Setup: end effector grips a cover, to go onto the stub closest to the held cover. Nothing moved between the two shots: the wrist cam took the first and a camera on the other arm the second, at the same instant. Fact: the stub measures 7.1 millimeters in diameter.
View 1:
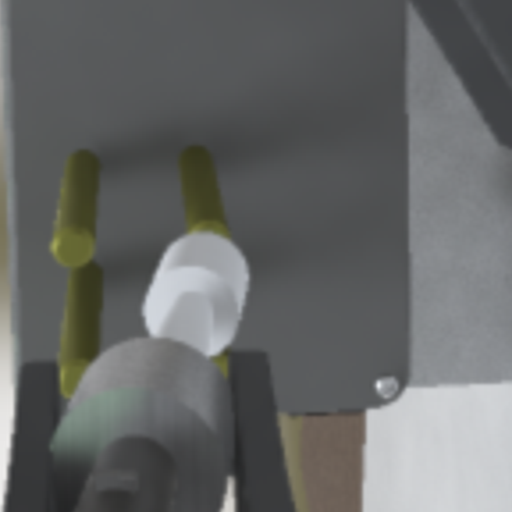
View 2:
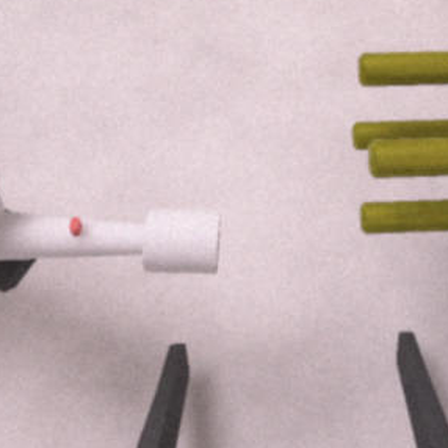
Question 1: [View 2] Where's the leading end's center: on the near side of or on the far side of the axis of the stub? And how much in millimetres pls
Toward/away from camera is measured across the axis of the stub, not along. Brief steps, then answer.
View 2: leading end at (219, 242), stub at (360, 218)
View 1: leading end at (204, 275), stub at (209, 242)
Let g be the gap along the axis, d the offset away from view 2's camera, and s the offset downward in view 2
s ≈ 4.0 mm
In view 2 it looks 29.3 mm out along the axis: 0.99 g + 0.1 d = 29.3
In view 1 it looks -1.6 mm across the axis (right is positive): 0.81 d + 0.58 s = -1.6
Solving: g = 30.1 mm, d = -4.8 mm
Answer: 4.8 mm to the near side

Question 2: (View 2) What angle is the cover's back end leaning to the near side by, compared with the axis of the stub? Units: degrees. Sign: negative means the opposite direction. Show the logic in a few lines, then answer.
If it were straight, the cover would be seen about 100° from end-on
It's seen about 91° from end-on
Its back end leans 100 - 91 = 9° to the near side, so its leading end points to the far side
Answer: 9

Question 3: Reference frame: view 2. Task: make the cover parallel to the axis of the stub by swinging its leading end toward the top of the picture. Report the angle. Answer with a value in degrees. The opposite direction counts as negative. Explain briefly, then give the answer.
Leading end at (219, 242)
30 mm back along its center line: (62, 237)
If it were straight, that would be at (71, 247)
The difference has a component of 11.0 px toward the top of the picture
At about 5.08 px/mm, that's 11.0 / 5.08 = 2.2 mm
Its back end leans asin(2.2 / 30) = 4° that way, so its leading end points toward the bottom of the picture
Answer: 4
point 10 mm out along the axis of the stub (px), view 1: (213, 264)
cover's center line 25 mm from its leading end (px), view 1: (179, 347)
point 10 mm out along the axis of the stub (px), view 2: (315, 219)
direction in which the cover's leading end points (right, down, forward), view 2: [0.98, 0.06, 0.18]
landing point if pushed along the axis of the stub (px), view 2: (364, 237)
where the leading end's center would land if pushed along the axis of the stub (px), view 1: (194, 209)

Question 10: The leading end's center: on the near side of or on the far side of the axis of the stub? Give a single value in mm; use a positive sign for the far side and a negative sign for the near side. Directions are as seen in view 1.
-6.1

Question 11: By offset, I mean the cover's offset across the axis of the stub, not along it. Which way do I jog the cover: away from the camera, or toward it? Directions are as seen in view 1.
away
